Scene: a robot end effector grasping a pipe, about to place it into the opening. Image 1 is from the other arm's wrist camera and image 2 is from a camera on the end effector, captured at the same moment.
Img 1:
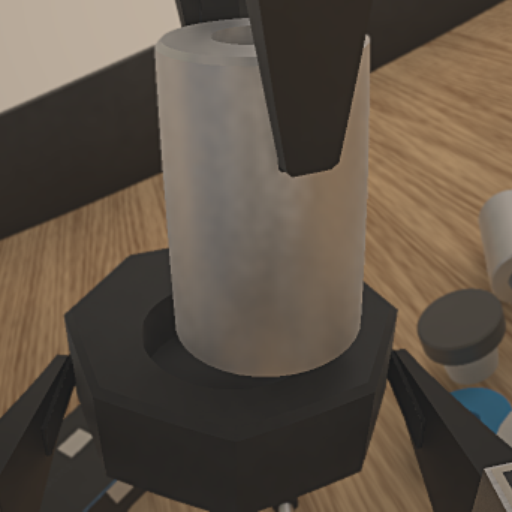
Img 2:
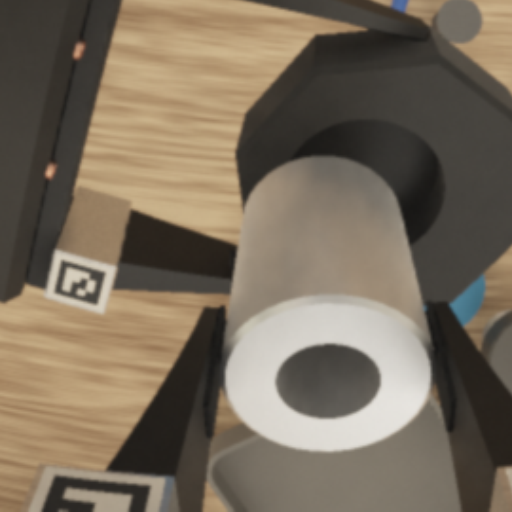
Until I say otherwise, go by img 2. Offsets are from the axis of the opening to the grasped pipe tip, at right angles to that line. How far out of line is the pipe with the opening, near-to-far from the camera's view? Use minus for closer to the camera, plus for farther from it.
+3.9 mm
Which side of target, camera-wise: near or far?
Far.
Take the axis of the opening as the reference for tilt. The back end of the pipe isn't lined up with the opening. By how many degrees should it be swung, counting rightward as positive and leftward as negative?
-2°
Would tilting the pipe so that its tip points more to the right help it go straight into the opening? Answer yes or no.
yes
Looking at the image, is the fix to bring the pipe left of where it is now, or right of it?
The fix is to bring it right.
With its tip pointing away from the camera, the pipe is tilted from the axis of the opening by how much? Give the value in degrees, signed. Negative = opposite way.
1
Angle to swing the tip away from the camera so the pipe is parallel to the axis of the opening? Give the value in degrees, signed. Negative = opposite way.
-1
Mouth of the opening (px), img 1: [232, 329]
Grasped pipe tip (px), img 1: [268, 318]
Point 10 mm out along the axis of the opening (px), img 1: [232, 294]
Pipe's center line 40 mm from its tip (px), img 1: [264, 141]
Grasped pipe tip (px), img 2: [321, 226]
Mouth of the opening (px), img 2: [364, 192]
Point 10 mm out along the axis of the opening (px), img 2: [365, 211]
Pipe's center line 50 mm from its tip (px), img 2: [327, 349]
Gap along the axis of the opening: 9.6 mm
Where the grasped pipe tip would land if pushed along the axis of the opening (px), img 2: [322, 207]
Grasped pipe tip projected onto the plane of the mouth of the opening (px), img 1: [267, 352]
